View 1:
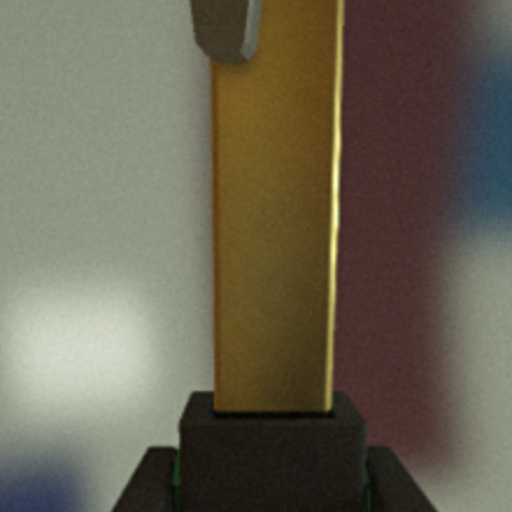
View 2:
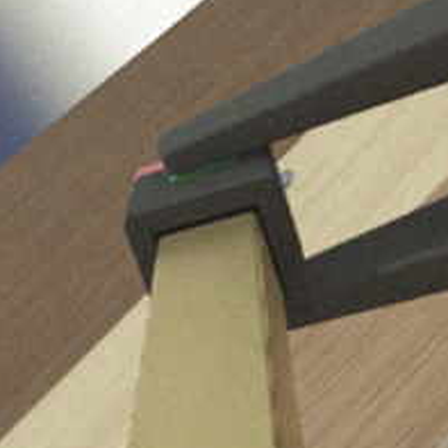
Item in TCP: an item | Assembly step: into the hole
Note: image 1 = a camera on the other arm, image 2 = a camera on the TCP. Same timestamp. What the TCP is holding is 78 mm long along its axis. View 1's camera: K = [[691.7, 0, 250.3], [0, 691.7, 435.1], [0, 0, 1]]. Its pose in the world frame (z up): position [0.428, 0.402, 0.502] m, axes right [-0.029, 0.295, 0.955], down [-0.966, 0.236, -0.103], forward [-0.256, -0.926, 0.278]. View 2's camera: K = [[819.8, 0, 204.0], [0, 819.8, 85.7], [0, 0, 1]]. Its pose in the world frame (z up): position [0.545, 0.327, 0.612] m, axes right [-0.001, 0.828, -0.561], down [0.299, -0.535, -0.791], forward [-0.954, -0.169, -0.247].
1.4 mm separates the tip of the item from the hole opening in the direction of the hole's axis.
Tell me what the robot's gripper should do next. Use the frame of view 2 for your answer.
It's lined up and straight, so guide it straight in.
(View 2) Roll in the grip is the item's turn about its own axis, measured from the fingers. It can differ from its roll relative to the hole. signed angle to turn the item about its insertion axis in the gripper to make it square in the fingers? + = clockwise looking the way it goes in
+17°
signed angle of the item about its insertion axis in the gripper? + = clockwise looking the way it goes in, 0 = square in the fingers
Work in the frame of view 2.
-17°
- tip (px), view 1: (270, 398)
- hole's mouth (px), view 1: (270, 406)
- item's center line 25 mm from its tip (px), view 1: (272, 258)
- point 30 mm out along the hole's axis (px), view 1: (271, 236)
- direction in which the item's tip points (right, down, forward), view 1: [0.00, 0.97, 0.25]
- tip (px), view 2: (221, 269)
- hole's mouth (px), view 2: (220, 267)
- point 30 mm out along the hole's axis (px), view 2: (220, 356)
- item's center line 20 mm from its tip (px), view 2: (221, 326)
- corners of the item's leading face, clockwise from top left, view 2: (156, 238), (255, 211), (284, 300), (187, 325)
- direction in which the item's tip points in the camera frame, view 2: [0.02, -0.27, 0.96]
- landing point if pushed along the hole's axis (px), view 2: (221, 266)
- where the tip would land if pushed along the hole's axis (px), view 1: (270, 406)
